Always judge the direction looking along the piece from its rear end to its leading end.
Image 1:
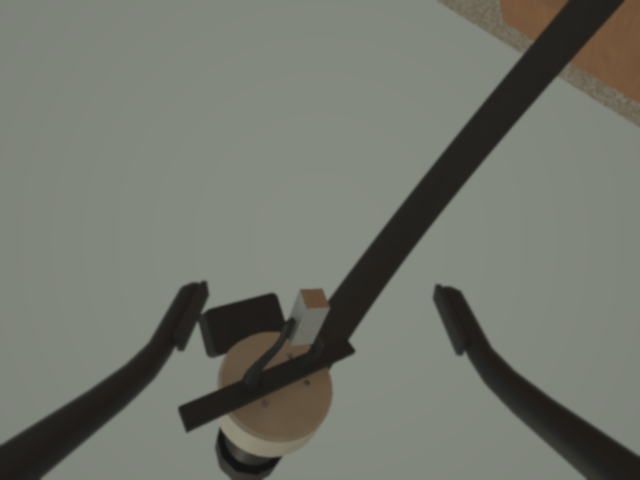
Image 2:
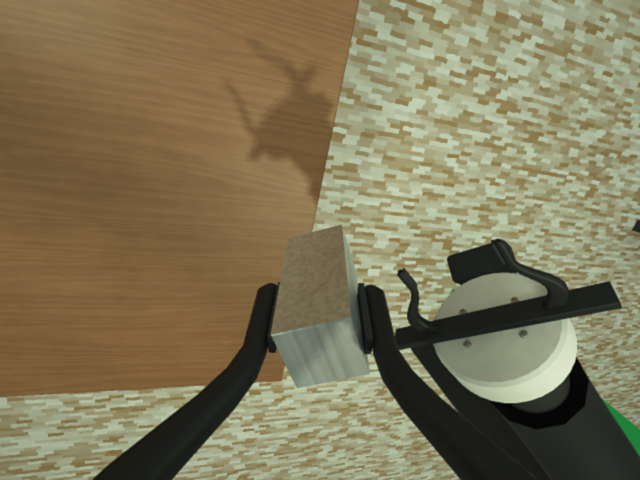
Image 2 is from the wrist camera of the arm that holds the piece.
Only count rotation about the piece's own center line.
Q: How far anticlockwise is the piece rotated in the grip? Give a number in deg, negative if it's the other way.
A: 17
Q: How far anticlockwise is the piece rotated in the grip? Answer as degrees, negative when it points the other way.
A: 17
